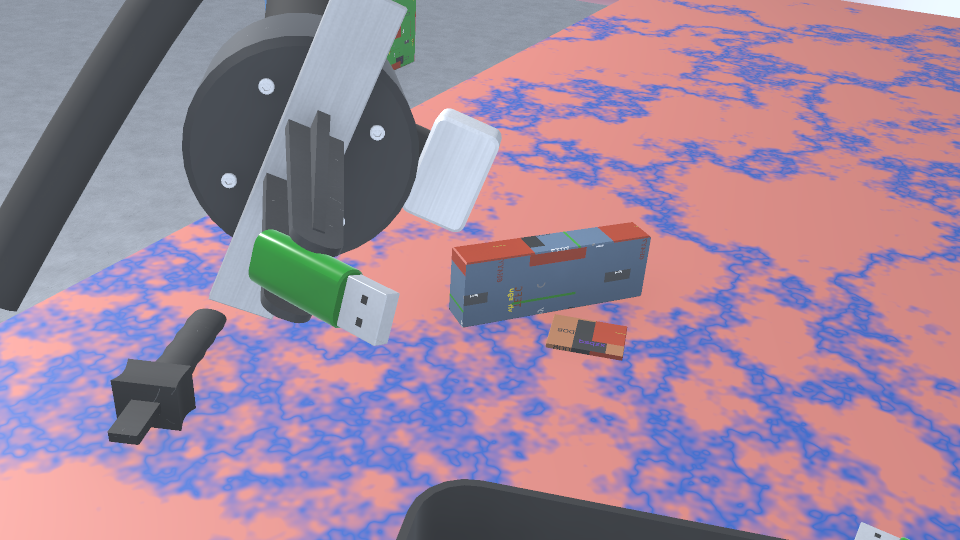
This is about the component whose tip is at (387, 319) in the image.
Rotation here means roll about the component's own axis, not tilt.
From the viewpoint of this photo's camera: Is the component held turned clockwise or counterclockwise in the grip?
Counterclockwise
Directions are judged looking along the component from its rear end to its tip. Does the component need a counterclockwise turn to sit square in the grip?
Yes
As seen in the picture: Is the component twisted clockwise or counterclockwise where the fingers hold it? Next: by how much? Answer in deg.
Counterclockwise, 3°
